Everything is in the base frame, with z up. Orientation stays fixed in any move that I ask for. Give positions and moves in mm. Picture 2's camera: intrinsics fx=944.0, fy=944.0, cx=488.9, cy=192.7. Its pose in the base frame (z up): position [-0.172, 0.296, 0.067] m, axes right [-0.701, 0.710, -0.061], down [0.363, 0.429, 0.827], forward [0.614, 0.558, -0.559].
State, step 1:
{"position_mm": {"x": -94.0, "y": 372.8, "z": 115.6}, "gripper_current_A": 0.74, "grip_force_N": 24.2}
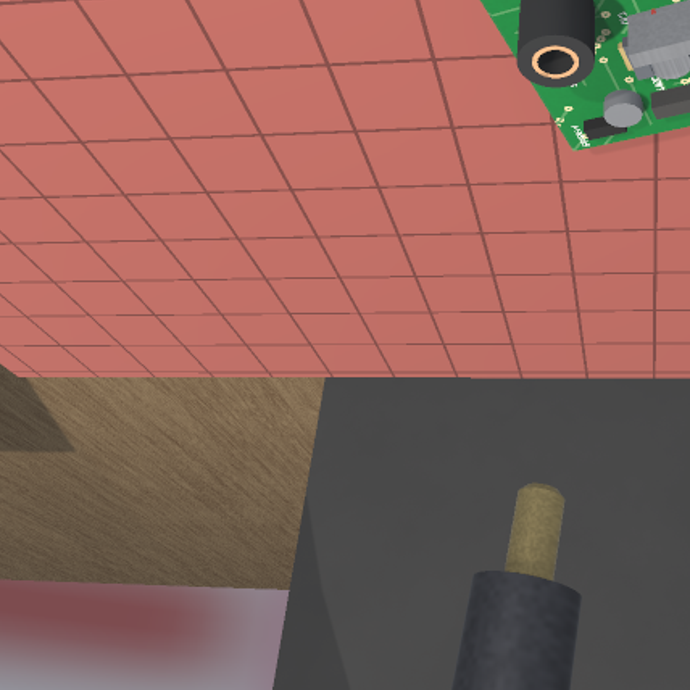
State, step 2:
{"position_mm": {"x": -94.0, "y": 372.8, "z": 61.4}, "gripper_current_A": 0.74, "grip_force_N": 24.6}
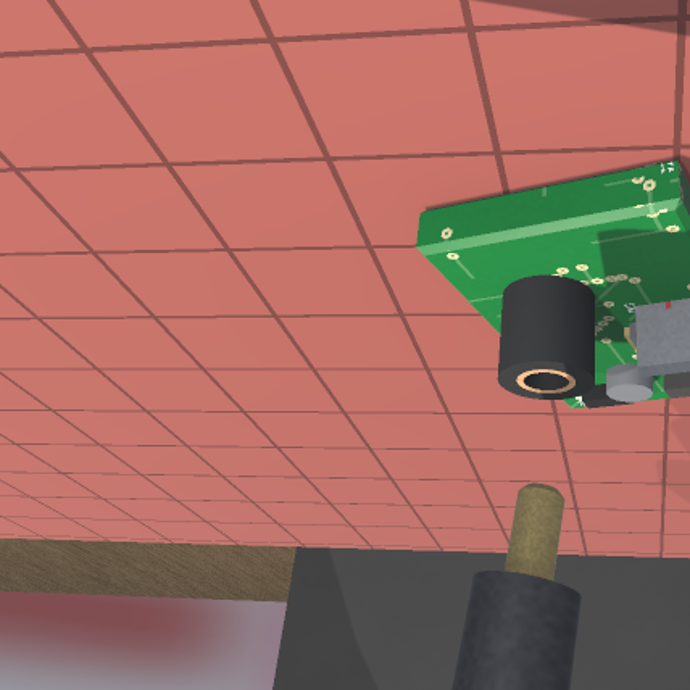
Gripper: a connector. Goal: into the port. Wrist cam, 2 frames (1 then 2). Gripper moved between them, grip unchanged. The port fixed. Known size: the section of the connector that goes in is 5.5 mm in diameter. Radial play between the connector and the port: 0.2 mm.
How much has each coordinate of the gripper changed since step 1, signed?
{"x": 0.0, "y": 0.0, "z": -54.2}
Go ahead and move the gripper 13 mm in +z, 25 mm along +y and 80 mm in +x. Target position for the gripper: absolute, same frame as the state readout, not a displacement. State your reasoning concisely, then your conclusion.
Now at {"x": -94.0, "y": 372.8, "z": 61.4}
Move by {"x": 80.0, "y": 25.0, "z": 13.0}
x: -94.0 + 80.0 = -14.0
y: 372.8 + 25.0 = 397.8
z: 61.4 + 13.0 = 74.4
=> {"x": -14.0, "y": 397.8, "z": 74.4}
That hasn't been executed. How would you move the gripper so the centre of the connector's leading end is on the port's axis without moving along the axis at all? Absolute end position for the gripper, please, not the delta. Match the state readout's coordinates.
{"x": -92.1, "y": 374.9, "z": 61.4}
